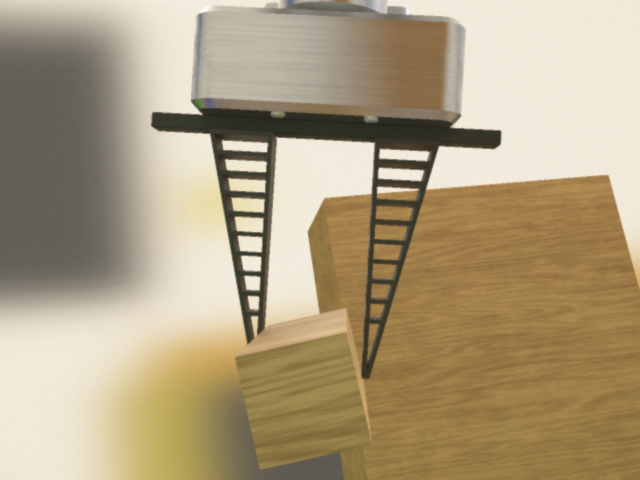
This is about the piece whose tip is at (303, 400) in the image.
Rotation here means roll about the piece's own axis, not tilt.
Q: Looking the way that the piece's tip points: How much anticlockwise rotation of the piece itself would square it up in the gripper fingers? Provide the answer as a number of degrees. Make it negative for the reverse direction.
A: 16
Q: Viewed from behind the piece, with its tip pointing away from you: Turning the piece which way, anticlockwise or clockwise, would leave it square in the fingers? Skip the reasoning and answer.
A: Anticlockwise
